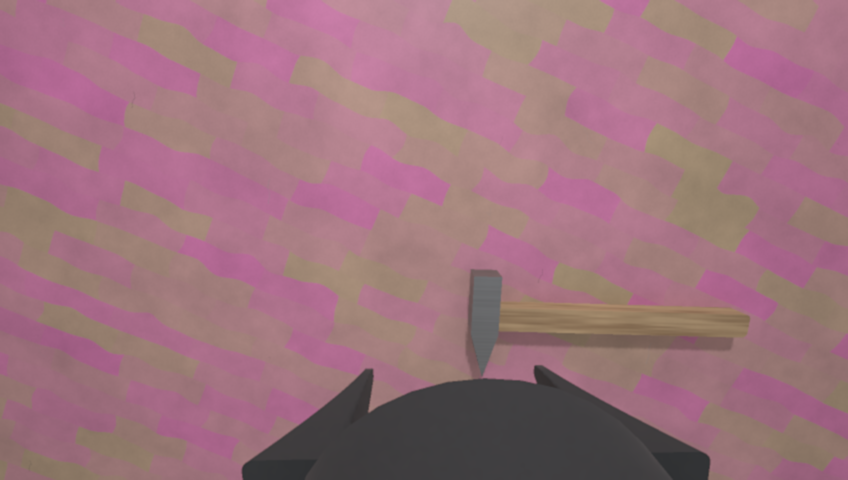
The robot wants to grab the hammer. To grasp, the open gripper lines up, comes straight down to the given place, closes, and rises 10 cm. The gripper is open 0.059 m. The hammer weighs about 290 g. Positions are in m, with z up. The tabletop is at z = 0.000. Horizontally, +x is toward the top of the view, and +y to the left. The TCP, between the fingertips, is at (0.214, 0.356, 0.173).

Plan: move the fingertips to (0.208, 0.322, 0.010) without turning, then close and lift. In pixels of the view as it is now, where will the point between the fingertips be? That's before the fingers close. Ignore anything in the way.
(479, 271)

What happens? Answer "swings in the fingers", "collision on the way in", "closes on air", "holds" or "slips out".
holds

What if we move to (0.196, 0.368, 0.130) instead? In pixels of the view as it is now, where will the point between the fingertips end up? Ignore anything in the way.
(421, 359)

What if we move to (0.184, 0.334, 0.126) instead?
(488, 376)
